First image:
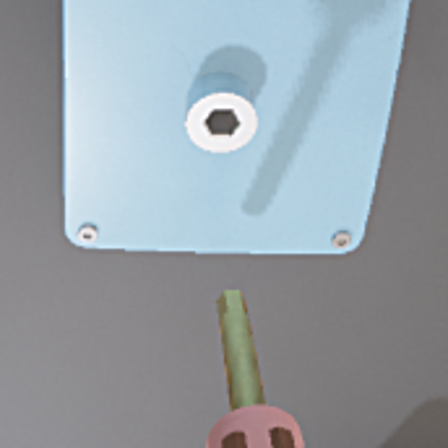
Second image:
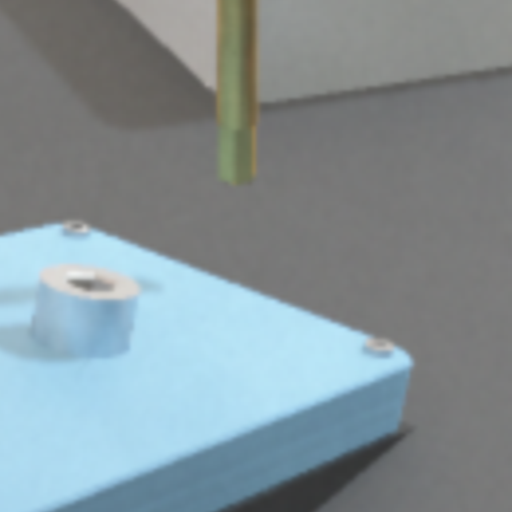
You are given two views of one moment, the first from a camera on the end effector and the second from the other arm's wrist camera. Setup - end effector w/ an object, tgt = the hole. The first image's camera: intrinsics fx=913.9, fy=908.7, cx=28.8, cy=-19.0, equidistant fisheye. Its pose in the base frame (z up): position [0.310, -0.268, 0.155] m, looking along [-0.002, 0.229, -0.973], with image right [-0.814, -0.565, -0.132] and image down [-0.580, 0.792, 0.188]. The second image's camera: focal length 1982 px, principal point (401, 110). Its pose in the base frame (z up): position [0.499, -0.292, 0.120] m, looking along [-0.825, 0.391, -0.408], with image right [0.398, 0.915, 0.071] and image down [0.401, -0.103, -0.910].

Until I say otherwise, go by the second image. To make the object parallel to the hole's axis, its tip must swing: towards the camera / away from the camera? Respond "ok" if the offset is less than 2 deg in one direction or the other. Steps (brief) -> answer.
If it were straight, the object would be seen about 75° from end-on
It's seen about 62° from end-on
Its rear end leans 75 - 62 = 13° towards the camera, so its tip points away from the camera
Final answer: Towards
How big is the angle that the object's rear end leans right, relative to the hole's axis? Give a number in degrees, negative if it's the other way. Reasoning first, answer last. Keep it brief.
Tip at (237, 177)
20 mm back along its center line: (237, 63)
If it were straight, that would be at (260, 56)
The difference has a component of 21.5 px left
At about 6.44 px/mm, that's 21.5 / 6.44 = 3.3 mm
Its rear end leans asin(3.3 / 20) = 9° that way, so its tip points right
Final answer: -9
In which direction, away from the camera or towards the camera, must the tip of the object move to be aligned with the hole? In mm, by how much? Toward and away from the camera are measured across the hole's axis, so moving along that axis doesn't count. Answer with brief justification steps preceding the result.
The second image: tip at (237, 177), hole at (90, 281)
The first image: tip at (230, 300), hole at (221, 123)
Let g be the gap along the axis, d the offset away from the second image's camera, and s the offset to the right in the second image
s ≈ 18.7 mm
In the second image it looks 20.0 mm out along the axis: 0.95 g + 0.32 d - 0.01 s = 20.0
In the first image it looks 39.6 mm out along the axis: 0.56 g + 0.75 d + 0.35 s = 39.6
Solving: g = 8.6 mm, d = 37.7 mm
Final answer: Towards, 37.7 mm
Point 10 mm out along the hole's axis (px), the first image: (224, 151)
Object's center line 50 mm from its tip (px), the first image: (252, 433)
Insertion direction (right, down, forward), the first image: [0.13, -0.42, 0.90]
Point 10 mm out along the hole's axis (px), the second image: (101, 214)
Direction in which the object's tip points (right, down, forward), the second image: [-0.04, 0.90, 0.44]
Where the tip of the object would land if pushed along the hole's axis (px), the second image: (227, 229)
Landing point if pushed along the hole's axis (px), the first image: (229, 273)
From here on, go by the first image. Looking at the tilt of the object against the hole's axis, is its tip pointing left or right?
Left
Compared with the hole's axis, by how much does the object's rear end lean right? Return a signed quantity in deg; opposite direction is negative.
3
